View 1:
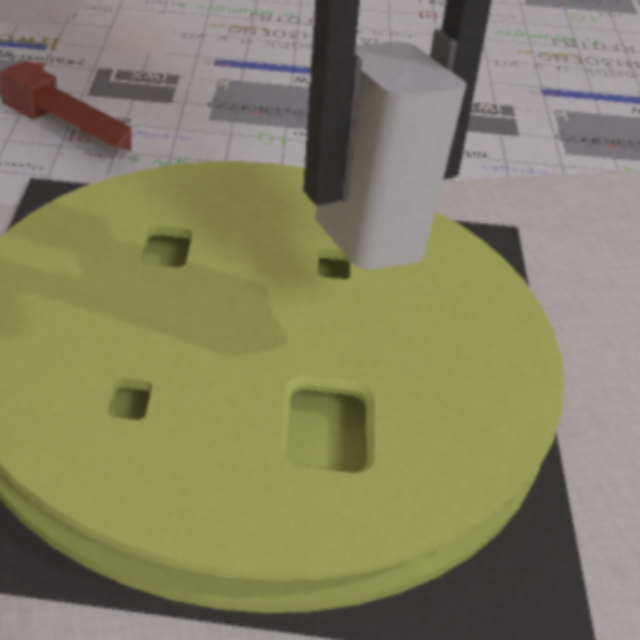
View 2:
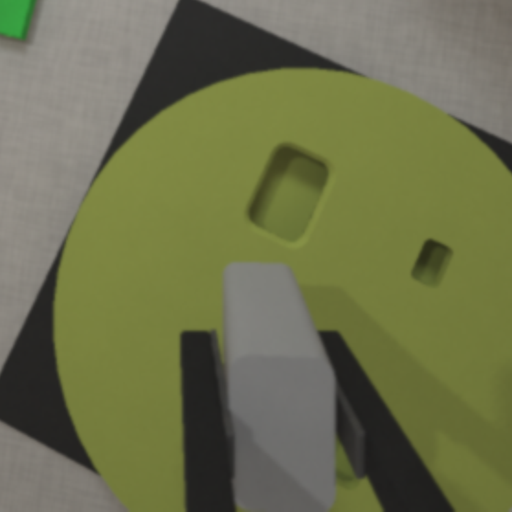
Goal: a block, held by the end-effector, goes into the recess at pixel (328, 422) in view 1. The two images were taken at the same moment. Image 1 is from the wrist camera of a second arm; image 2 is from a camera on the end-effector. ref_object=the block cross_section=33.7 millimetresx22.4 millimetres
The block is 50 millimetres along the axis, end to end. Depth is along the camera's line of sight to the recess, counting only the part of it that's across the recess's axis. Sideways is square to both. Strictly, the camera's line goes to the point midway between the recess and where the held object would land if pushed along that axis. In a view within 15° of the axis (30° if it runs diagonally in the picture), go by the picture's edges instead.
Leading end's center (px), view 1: (367, 236)
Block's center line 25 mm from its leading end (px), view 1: (383, 157)
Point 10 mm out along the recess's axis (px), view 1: (333, 398)
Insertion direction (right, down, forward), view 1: [-0.02, 0.68, 0.73]
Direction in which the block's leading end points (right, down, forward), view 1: [-0.03, 0.74, 0.67]
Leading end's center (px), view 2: (258, 315)
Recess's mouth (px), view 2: (290, 194)
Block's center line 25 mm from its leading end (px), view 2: (267, 363)
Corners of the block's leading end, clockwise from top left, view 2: (222, 261), (294, 263), (294, 370), (223, 367)
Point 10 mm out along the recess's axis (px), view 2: (295, 199)
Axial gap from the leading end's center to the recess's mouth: 0.0440 m
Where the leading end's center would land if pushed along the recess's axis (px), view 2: (244, 270)
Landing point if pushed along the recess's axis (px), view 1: (343, 347)

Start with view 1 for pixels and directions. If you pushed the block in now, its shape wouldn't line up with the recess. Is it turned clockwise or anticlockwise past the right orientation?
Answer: It's turned anticlockwise past it.

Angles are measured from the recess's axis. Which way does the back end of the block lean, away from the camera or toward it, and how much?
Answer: Away from the camera, 5 degrees.

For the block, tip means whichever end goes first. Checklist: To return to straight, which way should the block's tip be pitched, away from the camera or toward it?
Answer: The tip should be pitched 5° away from the camera.

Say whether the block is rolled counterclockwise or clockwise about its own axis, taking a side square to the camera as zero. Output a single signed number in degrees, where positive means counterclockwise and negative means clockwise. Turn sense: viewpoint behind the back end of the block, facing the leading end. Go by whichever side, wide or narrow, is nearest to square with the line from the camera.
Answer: 32

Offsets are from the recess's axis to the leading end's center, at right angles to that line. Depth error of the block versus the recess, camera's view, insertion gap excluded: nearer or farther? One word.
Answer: farther

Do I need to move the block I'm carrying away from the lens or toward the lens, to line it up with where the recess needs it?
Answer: I need to move it toward the lens.

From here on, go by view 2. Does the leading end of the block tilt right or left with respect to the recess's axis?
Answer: Right

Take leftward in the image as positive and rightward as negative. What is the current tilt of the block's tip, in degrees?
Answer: -4°
